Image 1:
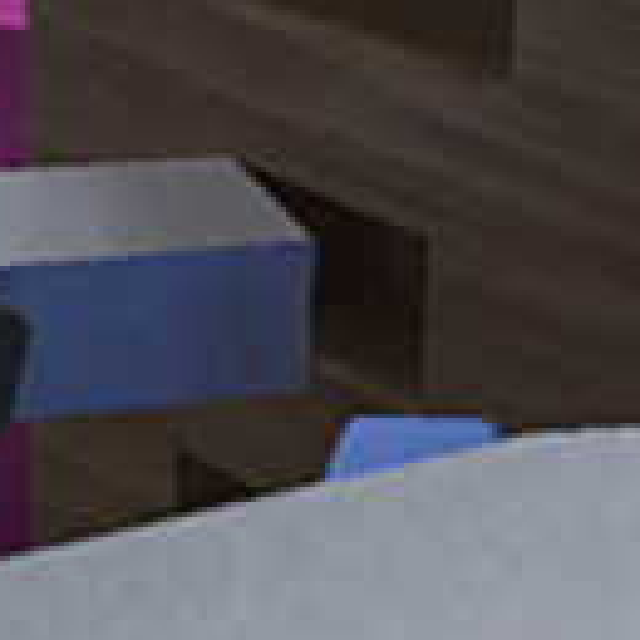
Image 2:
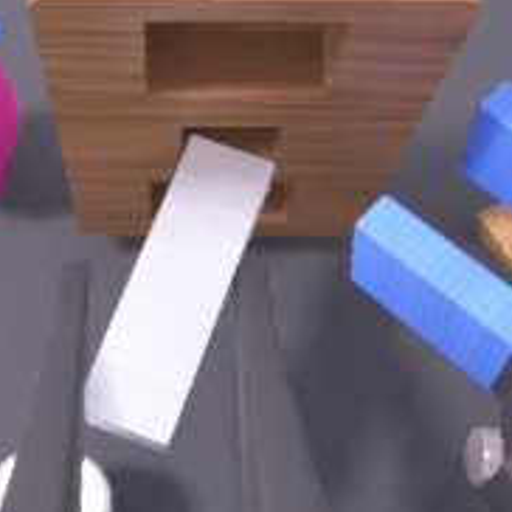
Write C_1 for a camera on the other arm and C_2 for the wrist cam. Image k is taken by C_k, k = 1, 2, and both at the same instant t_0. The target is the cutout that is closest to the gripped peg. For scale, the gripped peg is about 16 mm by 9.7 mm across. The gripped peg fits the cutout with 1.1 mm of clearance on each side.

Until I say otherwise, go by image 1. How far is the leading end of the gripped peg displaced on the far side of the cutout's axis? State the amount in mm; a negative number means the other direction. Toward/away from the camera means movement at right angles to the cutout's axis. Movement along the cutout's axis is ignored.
-1.2

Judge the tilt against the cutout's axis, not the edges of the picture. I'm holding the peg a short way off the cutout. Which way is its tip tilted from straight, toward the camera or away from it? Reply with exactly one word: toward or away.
toward

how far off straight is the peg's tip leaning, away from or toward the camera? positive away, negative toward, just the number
-19.0°

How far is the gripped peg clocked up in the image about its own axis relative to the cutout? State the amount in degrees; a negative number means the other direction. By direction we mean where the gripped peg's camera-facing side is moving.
0.0

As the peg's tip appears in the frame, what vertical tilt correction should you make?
Tip tilted up
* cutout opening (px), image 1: (328, 286)
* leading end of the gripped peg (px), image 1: (267, 270)
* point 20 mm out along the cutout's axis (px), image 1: (71, 356)
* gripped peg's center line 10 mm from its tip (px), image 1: (110, 283)
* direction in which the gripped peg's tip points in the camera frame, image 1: [0.90, -0.11, 0.42]
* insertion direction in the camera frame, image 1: [0.69, -0.24, 0.68]
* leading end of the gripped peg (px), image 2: (231, 161)
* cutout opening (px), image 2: (229, 142)
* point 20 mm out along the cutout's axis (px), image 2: (231, 239)
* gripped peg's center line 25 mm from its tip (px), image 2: (183, 279)
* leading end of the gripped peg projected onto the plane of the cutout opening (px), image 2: (230, 136)
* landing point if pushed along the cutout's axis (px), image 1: (331, 253)

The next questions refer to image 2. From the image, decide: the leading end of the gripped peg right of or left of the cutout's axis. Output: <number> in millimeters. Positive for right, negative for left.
0.4

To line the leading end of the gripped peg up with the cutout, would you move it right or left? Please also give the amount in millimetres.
0.4 mm left

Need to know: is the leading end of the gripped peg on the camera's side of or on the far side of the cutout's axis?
camera's side

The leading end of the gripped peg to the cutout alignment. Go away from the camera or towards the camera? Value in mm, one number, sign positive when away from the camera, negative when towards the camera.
2.3
